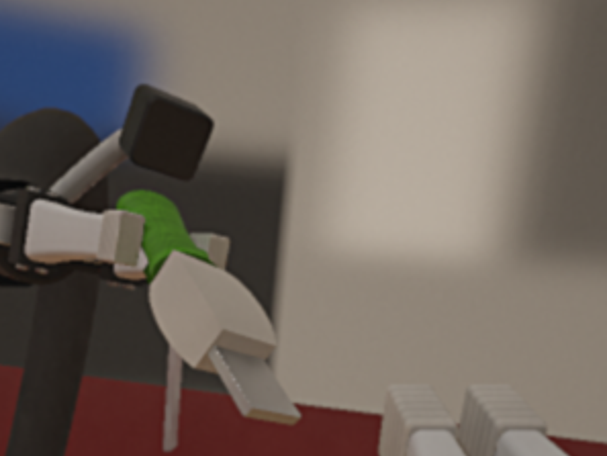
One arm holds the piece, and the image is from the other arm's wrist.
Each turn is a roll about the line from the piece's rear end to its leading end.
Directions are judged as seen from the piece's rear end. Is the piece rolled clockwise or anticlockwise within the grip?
anticlockwise

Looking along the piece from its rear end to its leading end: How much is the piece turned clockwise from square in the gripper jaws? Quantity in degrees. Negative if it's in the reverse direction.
-9

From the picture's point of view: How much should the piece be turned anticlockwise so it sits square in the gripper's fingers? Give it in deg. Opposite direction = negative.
9
